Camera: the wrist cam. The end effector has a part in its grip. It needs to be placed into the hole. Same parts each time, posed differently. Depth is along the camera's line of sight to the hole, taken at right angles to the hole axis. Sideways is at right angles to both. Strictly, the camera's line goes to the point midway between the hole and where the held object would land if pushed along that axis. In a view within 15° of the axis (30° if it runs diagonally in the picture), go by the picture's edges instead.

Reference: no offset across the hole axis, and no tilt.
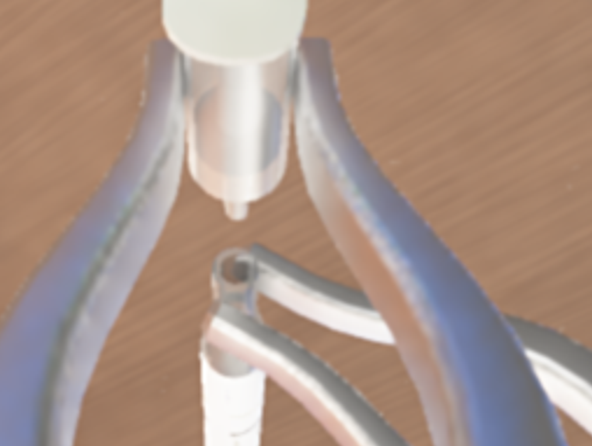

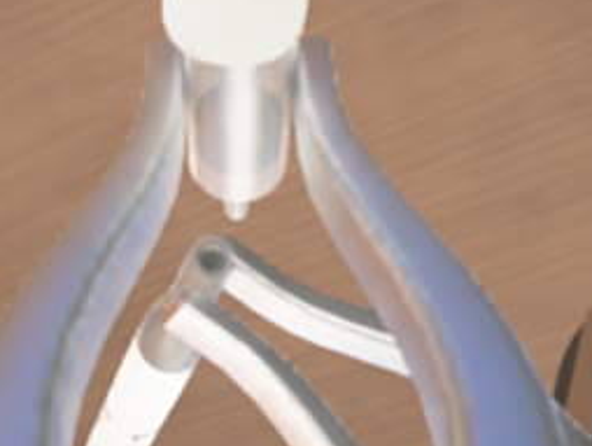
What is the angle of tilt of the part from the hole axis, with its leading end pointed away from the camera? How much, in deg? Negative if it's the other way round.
+7.8
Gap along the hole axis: 19.7 mm

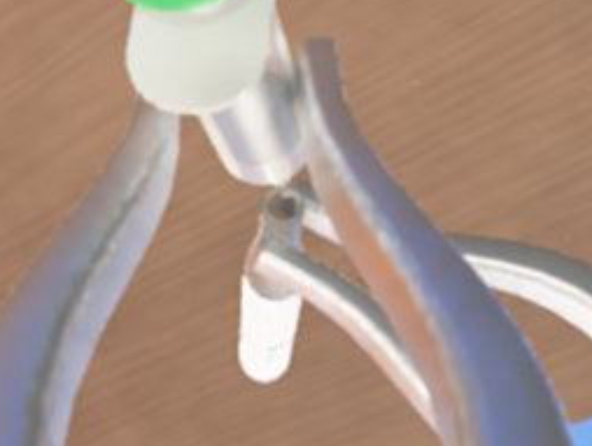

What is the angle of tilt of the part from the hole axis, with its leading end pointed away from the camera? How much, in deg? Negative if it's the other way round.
+5.4

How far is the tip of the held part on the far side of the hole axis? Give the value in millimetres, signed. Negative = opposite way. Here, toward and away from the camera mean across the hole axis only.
-6.6
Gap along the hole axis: 31.5 mm
